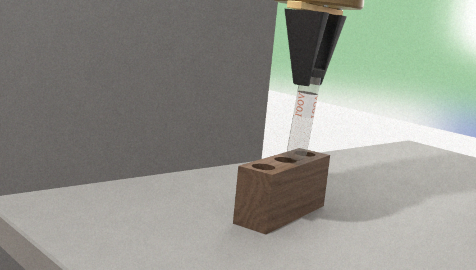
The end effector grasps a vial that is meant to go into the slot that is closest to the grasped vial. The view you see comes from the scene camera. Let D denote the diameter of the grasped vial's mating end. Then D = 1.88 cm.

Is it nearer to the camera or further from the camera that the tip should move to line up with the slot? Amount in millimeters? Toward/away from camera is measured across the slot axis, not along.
Hard to tell from this view: probably between 7.0 mm nearer and 9.0 mm further. A closer look or another angle would help.
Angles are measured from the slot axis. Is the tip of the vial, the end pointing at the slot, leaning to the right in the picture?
No
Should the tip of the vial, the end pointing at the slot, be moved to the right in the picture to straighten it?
Yes
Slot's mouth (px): (285, 159)
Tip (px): (295, 160)
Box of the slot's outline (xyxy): [274, 156, 296, 162]
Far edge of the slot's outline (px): (285, 157)
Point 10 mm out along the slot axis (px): (286, 149)
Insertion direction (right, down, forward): [-0.09, 0.97, 0.21]
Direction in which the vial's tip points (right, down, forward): [-0.15, 0.97, 0.21]
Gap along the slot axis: 2.3 mm
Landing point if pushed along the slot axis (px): (295, 162)
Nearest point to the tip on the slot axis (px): (285, 157)
